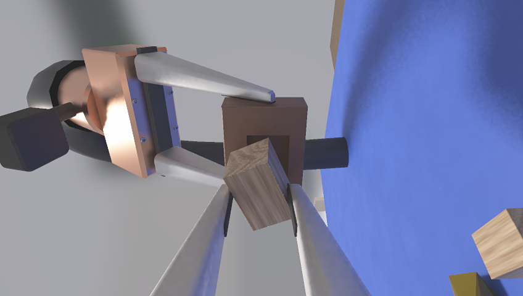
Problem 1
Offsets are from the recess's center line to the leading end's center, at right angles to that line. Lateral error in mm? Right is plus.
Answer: -4 mm
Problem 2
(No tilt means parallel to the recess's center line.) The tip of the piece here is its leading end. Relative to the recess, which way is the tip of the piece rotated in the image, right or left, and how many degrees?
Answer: Right, 2 degrees
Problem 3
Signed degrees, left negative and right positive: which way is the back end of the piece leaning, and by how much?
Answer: -2°
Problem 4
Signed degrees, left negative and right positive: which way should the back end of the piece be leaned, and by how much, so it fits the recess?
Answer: +2°
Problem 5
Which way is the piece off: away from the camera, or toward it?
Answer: away
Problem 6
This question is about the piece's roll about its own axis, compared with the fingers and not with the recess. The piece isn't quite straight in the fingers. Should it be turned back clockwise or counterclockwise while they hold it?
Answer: It should be turned back clockwise, 24 degrees.
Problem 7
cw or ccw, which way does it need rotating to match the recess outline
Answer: cw
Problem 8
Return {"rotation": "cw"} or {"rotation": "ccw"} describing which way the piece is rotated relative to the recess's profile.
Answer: {"rotation": "ccw"}
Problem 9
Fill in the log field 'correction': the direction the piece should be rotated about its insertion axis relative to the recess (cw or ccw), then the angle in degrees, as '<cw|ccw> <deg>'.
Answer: cw 24
